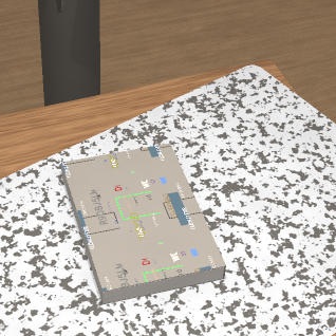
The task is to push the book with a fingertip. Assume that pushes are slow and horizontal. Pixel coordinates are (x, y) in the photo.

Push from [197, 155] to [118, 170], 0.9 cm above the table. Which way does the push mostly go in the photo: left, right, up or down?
left

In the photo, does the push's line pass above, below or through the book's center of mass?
Above it

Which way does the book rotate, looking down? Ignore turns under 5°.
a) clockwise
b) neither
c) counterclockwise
c
